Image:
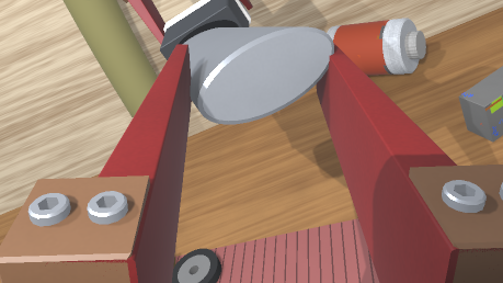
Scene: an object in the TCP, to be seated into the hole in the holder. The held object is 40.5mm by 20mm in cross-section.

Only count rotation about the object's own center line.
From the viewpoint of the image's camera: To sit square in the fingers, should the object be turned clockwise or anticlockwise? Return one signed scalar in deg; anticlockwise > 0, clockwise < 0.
-25
